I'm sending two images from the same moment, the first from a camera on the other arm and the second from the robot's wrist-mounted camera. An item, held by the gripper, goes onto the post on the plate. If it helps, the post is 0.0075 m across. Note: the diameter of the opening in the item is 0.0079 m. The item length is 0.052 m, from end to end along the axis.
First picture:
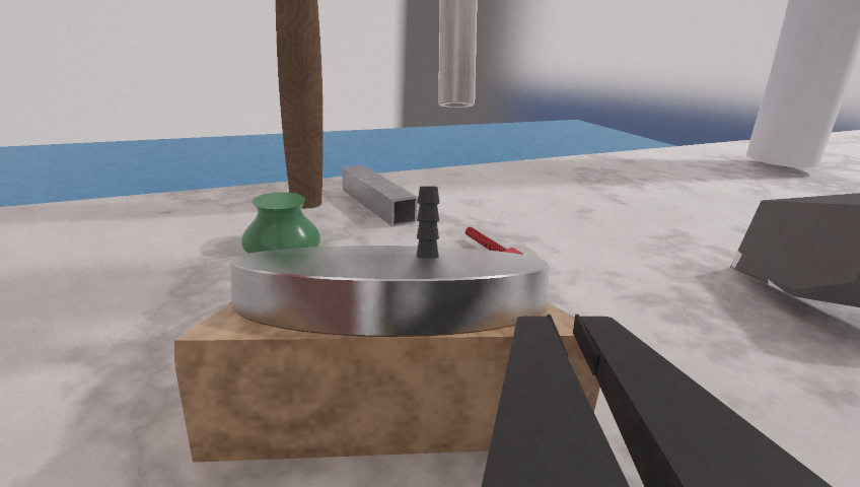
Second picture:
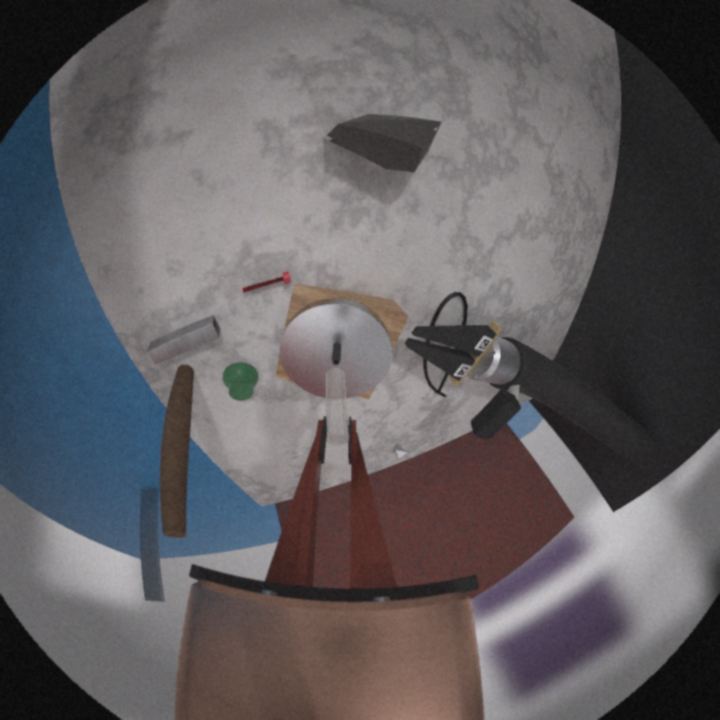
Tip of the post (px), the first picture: (428, 186)
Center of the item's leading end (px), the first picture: (456, 105)
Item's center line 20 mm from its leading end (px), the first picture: (457, 40)
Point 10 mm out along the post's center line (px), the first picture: (429, 155)
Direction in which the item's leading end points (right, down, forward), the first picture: [-0.01, 0.99, 0.14]
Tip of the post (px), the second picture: (336, 362)
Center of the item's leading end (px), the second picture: (335, 374)
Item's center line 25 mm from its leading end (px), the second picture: (336, 401)
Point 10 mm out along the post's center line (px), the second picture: (335, 370)
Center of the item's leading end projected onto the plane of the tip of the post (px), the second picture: (336, 352)
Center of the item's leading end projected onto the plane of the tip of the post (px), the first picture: (454, 187)
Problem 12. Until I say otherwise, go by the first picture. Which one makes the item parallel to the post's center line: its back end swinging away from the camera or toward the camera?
Away
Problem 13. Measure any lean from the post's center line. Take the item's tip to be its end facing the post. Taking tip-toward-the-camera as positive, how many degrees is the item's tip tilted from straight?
-4 degrees
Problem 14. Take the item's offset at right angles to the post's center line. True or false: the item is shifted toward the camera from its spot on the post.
False
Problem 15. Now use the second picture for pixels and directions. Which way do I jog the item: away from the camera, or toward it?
away
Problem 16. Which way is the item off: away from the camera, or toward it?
toward
